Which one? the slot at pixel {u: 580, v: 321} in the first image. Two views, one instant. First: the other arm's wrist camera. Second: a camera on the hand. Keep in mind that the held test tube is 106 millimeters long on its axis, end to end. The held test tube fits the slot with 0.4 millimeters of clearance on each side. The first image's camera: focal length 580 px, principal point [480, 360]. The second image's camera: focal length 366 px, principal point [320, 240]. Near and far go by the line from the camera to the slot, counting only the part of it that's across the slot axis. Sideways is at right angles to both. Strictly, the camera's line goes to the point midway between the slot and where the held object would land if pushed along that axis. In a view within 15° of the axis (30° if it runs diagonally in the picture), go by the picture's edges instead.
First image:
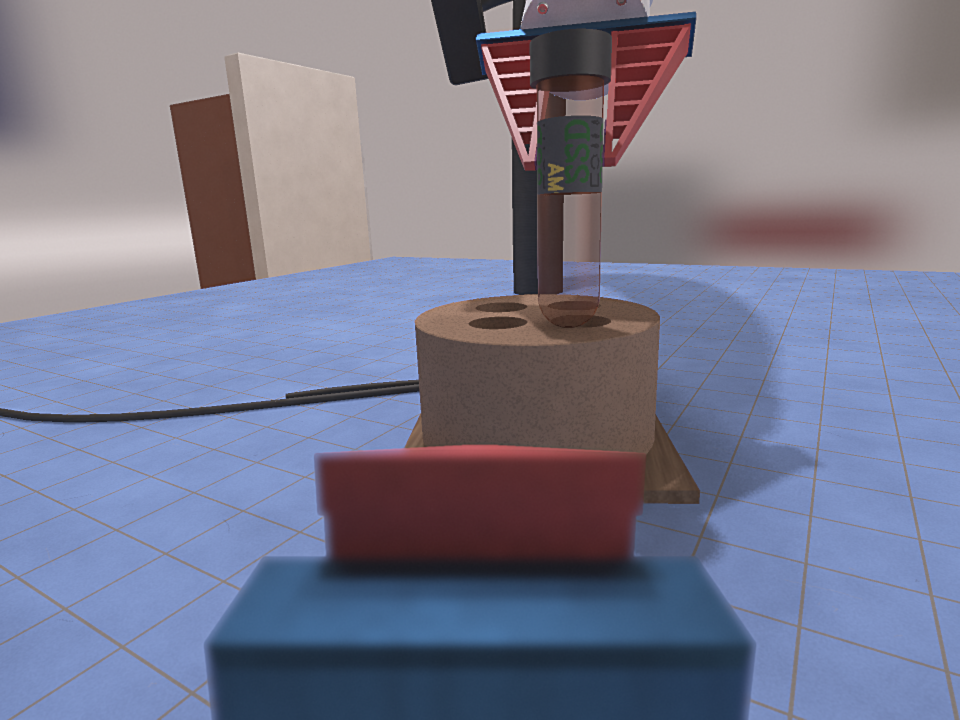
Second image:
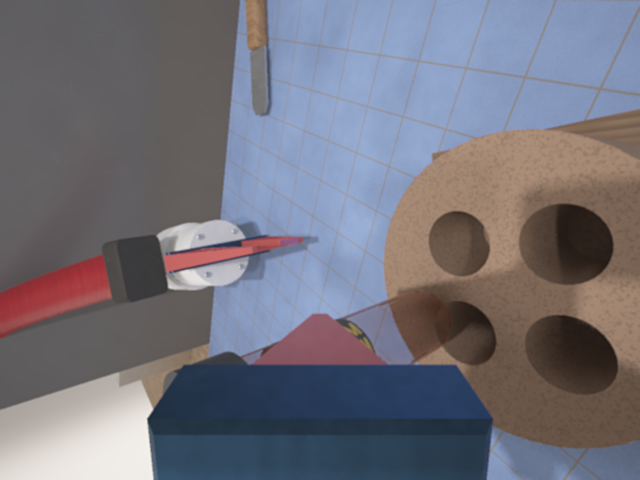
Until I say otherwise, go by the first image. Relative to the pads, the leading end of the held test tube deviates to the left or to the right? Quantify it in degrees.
right, 0.2 degrees
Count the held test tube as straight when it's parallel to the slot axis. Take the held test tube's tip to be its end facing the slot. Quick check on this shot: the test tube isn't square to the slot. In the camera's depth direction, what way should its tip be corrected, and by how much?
Away from the camera, 2.4°
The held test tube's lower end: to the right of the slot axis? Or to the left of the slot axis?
left
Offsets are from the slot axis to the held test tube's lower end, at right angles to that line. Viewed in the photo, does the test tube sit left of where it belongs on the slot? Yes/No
Yes
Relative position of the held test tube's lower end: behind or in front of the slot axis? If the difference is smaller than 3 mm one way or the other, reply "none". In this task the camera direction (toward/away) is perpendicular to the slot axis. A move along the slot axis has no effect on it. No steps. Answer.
in front
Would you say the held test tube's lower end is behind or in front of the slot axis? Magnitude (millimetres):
in front, 13 mm
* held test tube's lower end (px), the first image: [568, 327]
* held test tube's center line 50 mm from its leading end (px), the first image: [569, 200]
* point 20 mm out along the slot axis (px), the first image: [581, 274]
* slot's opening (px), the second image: [463, 332]
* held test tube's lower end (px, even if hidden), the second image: [434, 313]
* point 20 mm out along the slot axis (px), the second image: [434, 348]
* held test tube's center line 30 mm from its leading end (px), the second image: [391, 335]
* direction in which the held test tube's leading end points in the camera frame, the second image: [0.74, -0.13, 0.66]
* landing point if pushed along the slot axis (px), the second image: [435, 313]
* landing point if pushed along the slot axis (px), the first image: [568, 327]
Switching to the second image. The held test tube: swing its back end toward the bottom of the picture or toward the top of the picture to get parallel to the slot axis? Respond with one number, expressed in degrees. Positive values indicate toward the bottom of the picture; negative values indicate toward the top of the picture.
-1.5
